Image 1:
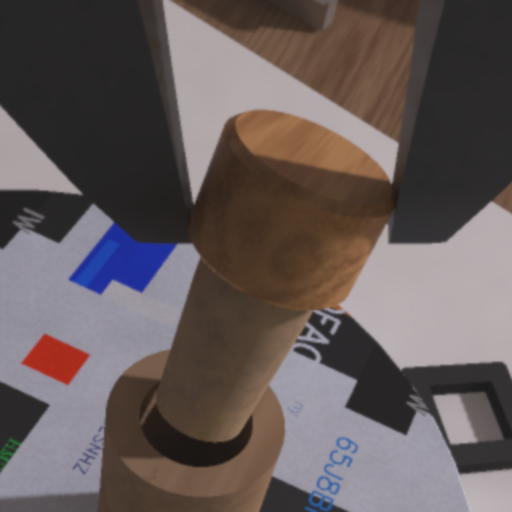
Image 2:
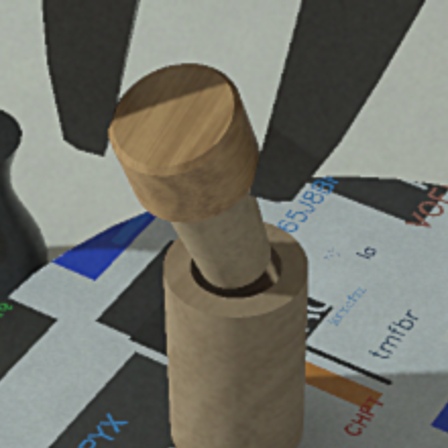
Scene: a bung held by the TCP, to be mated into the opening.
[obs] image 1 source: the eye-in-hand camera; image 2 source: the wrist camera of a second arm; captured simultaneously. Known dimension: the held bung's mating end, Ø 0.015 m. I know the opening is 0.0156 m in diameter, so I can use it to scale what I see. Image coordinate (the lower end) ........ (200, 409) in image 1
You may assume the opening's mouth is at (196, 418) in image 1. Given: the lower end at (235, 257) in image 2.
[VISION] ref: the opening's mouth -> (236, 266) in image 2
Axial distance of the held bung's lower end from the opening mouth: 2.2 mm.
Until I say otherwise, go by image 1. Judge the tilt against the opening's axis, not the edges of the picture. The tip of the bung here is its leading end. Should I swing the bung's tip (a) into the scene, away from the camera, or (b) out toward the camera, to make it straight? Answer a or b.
a

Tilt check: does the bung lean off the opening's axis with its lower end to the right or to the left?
Left

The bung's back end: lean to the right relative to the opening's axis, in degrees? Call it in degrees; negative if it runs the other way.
+9.6
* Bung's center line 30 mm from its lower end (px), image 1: (285, 221)
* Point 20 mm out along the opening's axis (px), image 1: (217, 324)
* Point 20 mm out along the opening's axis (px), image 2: (235, 174)
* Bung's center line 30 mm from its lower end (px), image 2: (188, 149)
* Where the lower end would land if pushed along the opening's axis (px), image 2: (235, 266)
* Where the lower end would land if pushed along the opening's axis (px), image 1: (198, 418)
